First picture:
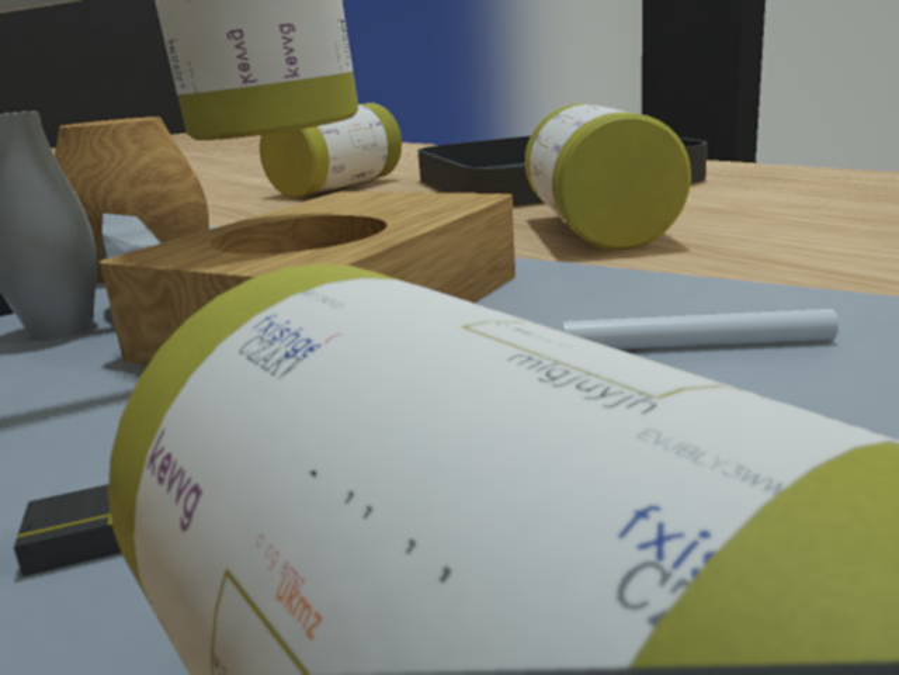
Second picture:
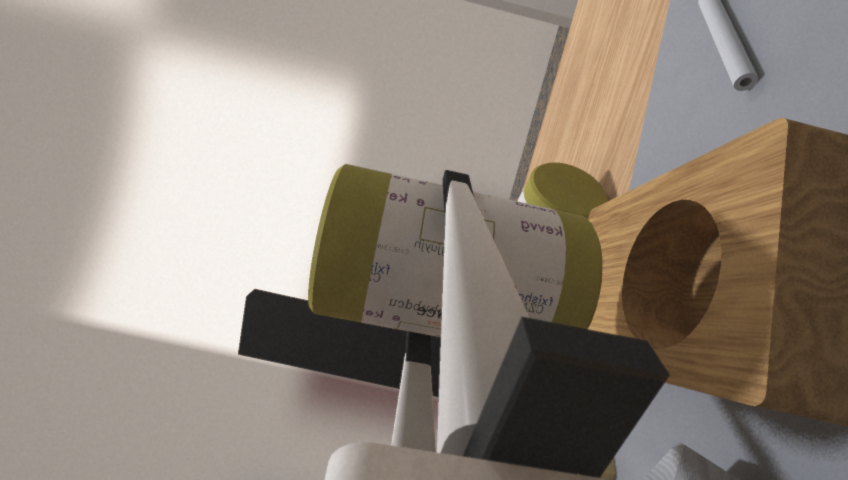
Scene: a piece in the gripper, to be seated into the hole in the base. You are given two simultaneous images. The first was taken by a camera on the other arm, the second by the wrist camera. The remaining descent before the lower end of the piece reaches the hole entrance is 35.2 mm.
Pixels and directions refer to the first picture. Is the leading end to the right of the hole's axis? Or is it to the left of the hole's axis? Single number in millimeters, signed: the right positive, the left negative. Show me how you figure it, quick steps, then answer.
Leading end at (275, 127), hole at (300, 232)
Gap along the axis ≈ 35.2 mm
Pushed straight in, it lands at (289, 225)
Its miss has a component of 9.3 px to the left
Scale that way ≈ 2.83 px/mm
Offset = 9.3 / 2.83 = 3.3 mm
Answer: -3.3
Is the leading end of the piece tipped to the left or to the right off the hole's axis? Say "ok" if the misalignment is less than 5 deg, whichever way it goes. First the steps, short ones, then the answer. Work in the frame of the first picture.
Leading end at (275, 127)
30 mm back along its center line: (257, 36)
If it were straight, that would be at (262, 36)
The difference has a component of 4.7 px to the left
At about 3.01 px/mm, that's 4.7 / 3.01 = 1.6 mm
Its rear end leans asin(1.6 / 30) = 3° that way, so its leading end points to the right
Answer: ok
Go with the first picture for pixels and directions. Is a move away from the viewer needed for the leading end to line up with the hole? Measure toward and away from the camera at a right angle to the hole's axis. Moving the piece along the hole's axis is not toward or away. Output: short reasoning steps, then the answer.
The first picture: leading end at (275, 127), hole at (300, 232)
The second picture: leading end at (566, 286), hole at (663, 273)
Let g be the gap along the axis, d the offset away from the first picture's camera, and s the offset to the right in the first picture
s ≈ -3.3 mm
In the first picture it looks 37.5 mm out along the axis: 0.98 g + 0.19 d = 37.5
In the second picture it looks 14.5 mm across the axis (down is positive): 0.82 d - 0.58 s = 14.5
Solving: g = 35.3 mm, d = 15.3 mm
Answer: no
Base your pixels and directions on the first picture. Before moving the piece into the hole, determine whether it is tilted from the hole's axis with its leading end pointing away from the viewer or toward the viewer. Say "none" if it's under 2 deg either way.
none
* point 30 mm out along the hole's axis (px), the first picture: (287, 145)
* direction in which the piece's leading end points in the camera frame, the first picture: [0.12, 0.93, 0.35]
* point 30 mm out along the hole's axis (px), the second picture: (593, 256)
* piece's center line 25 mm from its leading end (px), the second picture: (509, 274)
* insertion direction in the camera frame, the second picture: [0.97, 0.23, 0.05]
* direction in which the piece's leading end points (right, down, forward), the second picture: [0.97, 0.20, 0.10]
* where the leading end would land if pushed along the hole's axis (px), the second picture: (645, 304)
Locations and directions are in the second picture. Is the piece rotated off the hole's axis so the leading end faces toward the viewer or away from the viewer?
away
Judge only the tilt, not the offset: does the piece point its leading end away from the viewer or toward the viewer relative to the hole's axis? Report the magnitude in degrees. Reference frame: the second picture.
away, 3 deg
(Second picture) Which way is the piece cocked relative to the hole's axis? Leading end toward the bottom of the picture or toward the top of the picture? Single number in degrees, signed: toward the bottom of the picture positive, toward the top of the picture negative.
-1
